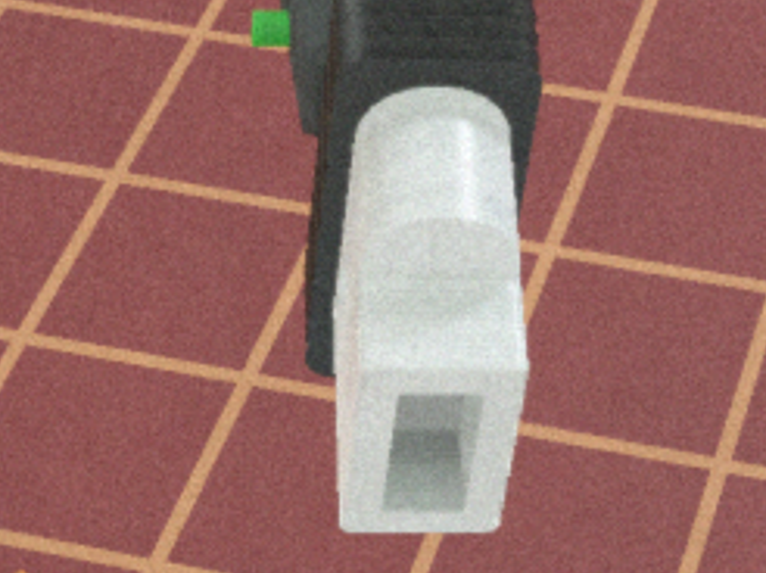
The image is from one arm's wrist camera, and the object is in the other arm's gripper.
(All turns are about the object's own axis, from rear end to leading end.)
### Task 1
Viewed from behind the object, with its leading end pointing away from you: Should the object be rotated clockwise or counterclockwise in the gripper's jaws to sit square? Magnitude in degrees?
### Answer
5° clockwise
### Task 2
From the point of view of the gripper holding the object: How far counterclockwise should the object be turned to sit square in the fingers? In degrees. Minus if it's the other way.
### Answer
-5
